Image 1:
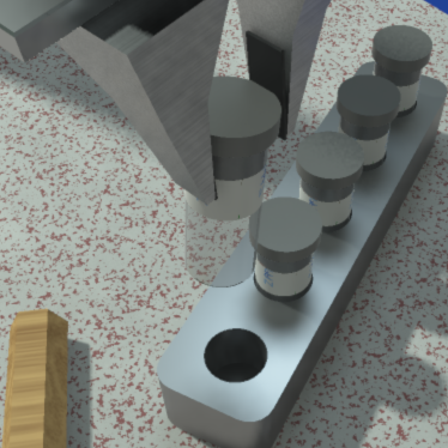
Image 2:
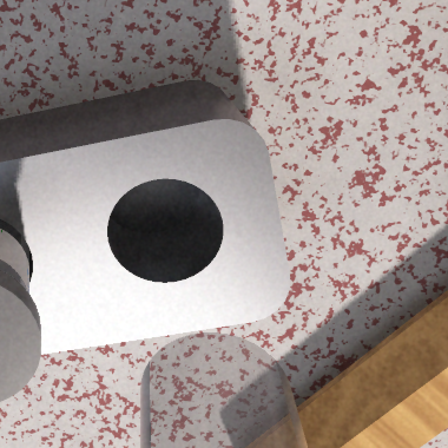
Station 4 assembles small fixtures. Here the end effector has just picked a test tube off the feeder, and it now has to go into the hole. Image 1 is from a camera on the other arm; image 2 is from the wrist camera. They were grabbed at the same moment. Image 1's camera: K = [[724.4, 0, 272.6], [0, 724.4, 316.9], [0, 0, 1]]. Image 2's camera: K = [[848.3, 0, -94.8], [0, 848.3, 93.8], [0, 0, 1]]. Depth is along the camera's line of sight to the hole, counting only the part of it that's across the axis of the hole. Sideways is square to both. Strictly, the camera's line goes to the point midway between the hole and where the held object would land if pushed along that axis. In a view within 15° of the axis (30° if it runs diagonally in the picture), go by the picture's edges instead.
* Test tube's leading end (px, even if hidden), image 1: [220, 263]
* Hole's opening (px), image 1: [235, 354]
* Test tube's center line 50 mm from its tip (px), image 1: [227, 140]
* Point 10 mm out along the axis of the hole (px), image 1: [235, 341]
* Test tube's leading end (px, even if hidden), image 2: [214, 393]
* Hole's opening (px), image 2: [164, 231]
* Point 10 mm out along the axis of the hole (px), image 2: [171, 251]
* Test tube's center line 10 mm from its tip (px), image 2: [219, 431]
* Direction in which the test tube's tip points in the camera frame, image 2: [0.26, -0.25, 0.93]
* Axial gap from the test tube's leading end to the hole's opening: 54 mm
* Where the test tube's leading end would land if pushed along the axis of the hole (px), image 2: [164, 250]
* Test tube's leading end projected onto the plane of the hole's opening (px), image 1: [226, 348]
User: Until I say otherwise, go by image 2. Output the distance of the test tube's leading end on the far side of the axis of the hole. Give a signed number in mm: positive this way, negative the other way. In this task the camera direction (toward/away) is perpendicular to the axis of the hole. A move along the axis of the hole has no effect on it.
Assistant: 4
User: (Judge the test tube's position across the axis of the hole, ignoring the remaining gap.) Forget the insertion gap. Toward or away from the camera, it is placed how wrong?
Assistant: Too far away from the camera
